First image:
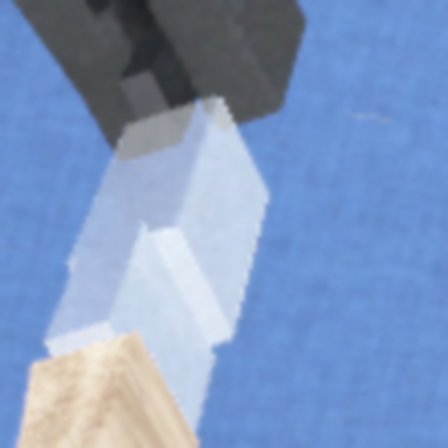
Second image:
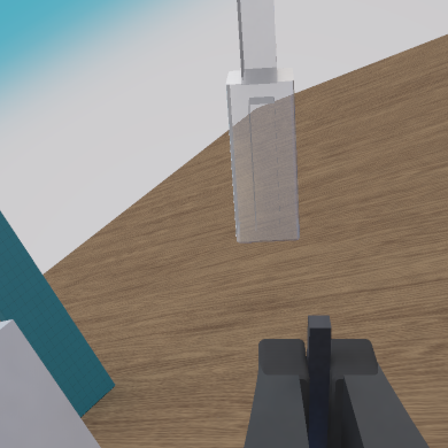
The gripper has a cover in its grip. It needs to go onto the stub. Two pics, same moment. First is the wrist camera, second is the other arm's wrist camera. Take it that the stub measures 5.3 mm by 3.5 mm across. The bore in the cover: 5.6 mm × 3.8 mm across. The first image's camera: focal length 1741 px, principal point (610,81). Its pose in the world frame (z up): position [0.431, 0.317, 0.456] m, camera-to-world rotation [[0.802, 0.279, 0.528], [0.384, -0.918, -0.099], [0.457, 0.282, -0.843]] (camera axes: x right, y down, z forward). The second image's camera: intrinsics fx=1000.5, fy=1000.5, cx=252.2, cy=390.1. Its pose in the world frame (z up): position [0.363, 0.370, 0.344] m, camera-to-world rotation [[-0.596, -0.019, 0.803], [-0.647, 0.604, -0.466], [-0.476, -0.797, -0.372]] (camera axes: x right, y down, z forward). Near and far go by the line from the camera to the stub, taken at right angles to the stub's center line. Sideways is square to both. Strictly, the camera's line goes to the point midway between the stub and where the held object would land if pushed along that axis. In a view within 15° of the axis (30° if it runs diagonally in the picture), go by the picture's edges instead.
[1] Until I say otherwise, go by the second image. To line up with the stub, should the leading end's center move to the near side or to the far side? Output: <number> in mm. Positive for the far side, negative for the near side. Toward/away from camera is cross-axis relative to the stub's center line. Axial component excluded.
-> -1.4
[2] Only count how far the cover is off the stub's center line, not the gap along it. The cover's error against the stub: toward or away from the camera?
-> Away
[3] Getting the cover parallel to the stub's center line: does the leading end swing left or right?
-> Left
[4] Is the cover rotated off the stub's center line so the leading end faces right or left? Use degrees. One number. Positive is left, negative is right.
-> -3.3
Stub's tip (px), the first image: (145,98)
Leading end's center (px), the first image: (197,160)
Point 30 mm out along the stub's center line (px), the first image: (62,261)
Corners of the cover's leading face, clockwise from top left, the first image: (123,125), (220,93), (270,195), (175,226)
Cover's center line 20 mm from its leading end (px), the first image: (159,276)
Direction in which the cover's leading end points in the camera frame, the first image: [-0.05, -0.44, 0.90]
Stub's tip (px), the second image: (319,321)
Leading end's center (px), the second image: (268,230)
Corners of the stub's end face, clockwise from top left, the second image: (307,315), (329,315), (331,327), (309,327)
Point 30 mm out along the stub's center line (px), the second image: (325,134)
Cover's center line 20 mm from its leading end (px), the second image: (261,100)
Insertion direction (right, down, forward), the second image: [0.00, 0.89, 0.45]
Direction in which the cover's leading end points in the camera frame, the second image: [0.06, 0.89, 0.45]
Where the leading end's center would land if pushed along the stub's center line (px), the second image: (267,317)
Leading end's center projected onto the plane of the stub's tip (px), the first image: (228,88)
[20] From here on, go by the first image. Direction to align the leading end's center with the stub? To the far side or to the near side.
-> Far side
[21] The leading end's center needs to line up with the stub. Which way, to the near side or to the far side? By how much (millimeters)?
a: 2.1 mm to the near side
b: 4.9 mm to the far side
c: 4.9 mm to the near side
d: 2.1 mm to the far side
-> b
